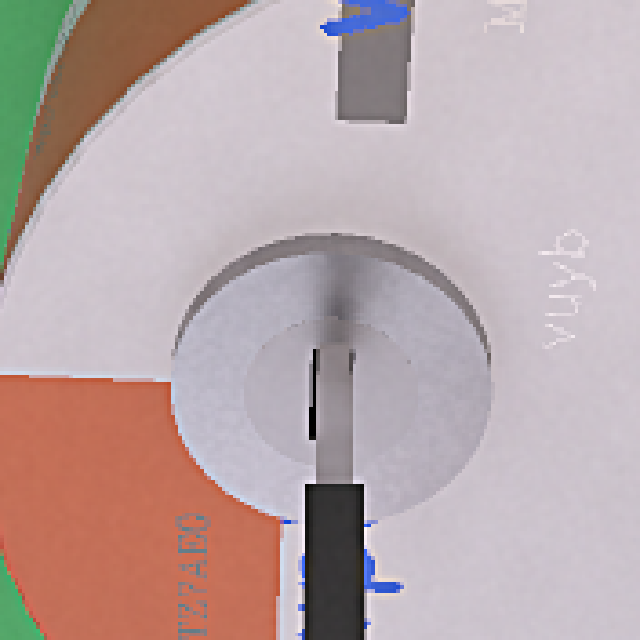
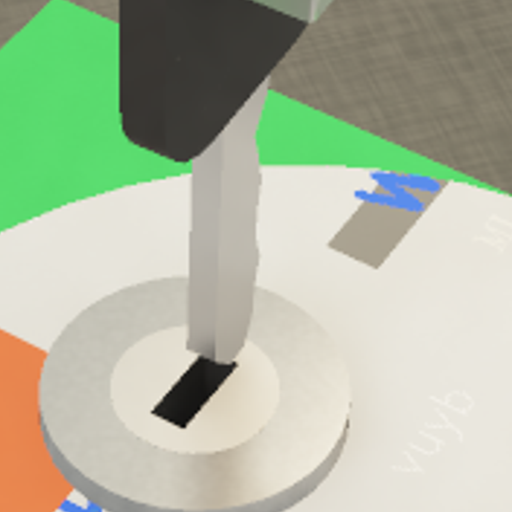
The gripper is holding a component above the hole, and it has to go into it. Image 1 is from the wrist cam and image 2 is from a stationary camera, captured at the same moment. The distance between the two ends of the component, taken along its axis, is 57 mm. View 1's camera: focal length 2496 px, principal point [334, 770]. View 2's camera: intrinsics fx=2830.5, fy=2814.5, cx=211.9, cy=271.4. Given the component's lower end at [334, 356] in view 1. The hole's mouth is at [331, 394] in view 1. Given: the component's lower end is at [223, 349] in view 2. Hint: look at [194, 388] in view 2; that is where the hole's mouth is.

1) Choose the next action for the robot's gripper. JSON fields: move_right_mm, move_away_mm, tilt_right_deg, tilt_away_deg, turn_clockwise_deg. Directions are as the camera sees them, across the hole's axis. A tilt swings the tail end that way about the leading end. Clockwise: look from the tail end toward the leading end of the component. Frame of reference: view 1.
{"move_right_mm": -0.2, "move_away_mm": 4.1, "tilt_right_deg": -1, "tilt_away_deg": -1, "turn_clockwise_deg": 2}
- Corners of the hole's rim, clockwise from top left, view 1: [312, 348], [354, 349], [349, 440], [308, 438]
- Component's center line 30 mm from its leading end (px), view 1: [334, 601]
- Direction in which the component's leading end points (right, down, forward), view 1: [0.00, -0.67, 0.74]
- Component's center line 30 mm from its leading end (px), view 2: [234, 82]
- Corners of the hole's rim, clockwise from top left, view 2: [205, 348], [239, 364], [183, 430], [149, 413]
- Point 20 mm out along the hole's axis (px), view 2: [197, 215]
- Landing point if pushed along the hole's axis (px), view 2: [223, 357]
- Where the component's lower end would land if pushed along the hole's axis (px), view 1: [334, 349]
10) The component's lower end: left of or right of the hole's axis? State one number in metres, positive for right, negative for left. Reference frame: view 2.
0.0022
